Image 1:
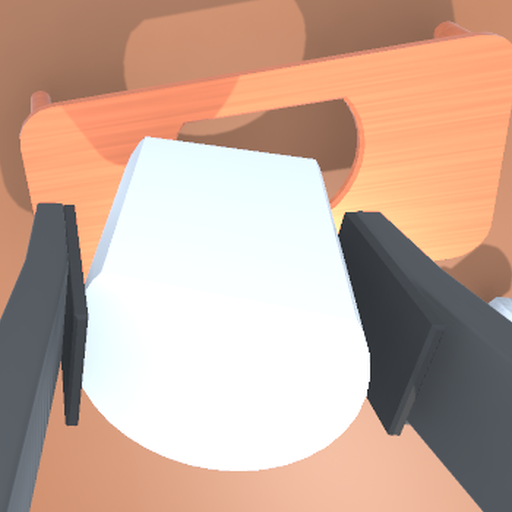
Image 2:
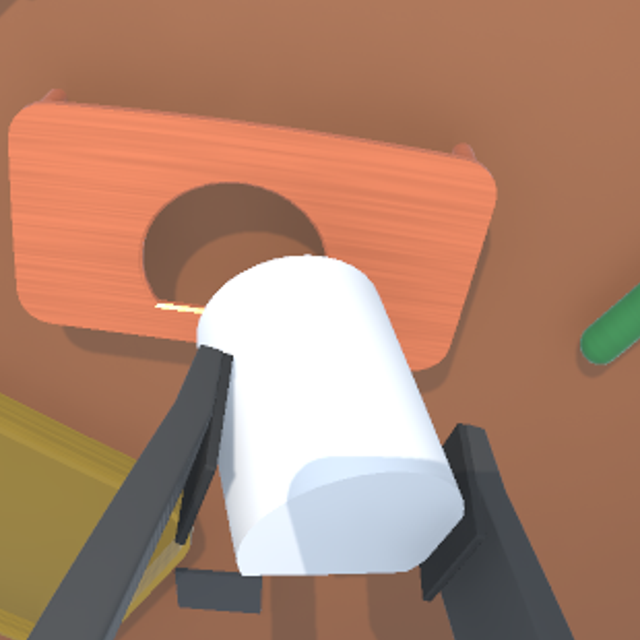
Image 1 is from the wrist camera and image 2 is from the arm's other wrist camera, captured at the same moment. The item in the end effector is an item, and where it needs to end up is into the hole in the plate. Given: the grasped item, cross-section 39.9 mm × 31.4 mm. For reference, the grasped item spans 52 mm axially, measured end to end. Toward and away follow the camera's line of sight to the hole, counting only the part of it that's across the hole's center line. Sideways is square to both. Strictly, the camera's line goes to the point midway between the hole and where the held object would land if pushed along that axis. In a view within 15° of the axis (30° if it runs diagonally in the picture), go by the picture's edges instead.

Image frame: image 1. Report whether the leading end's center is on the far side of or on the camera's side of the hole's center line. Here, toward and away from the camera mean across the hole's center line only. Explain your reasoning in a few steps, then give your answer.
Image 1: leading end at [218, 198], hole at [264, 162]
Image 2: leading end at [290, 329], hole at [233, 269]
Let g be the gap along the axis, d the offset away from image 1's camera, and s the offset to the right in image 1
s ≈ -12.0 mm
In image 1 it looks 1.6 mm out along the axis: 0.55 g + 0.83 d + 0.05 s = 1.6
In image 2 it looks 10.2 mm out along the axis: 0.54 g - 0.75 d + 0.38 s = 10.2
Solving: g = 16.2 mm, d = -8.1 mm
Final answer: Camera's side
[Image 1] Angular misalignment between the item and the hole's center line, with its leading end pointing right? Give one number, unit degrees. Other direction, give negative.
11
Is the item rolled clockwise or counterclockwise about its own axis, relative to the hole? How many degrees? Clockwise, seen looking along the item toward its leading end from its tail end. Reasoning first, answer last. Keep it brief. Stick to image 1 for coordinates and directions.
Across its leading end, its midline runs from [122, 183] to [322, 214]
Matched to the hole, that would run from [122, 200] to [324, 195]
So it's rolled about 12° clockwise
Final answer: 12 degrees clockwise
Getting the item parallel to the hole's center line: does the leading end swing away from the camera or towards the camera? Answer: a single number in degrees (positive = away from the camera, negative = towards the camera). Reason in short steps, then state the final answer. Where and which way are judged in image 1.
Leading end at [218, 198]
50 mm back along its center line: [210, 353]
If it were straight, that would be at [307, 380]
The difference has a component of 53.0 px towards the camera
At about 5.27 px/mm, that's 53.0 / 5.27 = 10.1 mm
Its tail end leans asin(10.1 / 50) = 12° that way, so its leading end points away from the camera
Final answer: -12
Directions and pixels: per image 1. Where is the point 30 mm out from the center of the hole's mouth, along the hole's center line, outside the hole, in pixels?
[314, 237]
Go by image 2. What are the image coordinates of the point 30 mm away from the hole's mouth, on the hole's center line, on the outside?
[217, 350]
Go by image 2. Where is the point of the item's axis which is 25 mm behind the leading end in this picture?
[317, 420]
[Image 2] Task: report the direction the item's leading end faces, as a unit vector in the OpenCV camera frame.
[-0.23, -0.72, 0.65]
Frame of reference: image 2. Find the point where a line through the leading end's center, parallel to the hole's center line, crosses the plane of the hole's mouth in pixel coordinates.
[293, 287]
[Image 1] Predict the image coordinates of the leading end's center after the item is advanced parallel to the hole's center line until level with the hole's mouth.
[200, 161]
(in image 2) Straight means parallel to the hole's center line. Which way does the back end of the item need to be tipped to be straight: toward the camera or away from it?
The back end needs to be tipped toward the camera.
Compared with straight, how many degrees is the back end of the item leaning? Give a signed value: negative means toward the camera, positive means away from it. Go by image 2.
+7°
